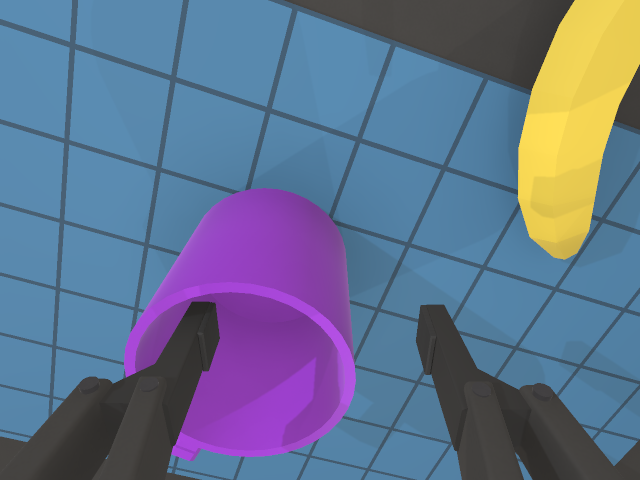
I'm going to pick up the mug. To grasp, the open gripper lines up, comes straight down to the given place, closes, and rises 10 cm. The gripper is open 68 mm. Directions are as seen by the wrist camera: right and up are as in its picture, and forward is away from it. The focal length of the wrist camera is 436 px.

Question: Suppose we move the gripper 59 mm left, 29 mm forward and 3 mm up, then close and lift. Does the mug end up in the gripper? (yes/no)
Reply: yes

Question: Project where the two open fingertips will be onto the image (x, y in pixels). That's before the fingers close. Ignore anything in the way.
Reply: (88, 299) and (255, 301)

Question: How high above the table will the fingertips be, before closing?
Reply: 41 mm

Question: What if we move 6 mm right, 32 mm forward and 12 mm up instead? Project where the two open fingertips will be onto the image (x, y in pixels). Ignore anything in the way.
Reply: (250, 276) and (414, 278)

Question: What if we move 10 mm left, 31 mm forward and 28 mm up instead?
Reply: (211, 238) and (376, 240)

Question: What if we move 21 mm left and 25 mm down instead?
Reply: (155, 392) and (354, 395)

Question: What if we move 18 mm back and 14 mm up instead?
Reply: (203, 284) and (431, 286)

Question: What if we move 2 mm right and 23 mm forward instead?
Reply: (238, 309) and (410, 311)

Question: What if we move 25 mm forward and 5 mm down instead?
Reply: (232, 322) and (403, 324)
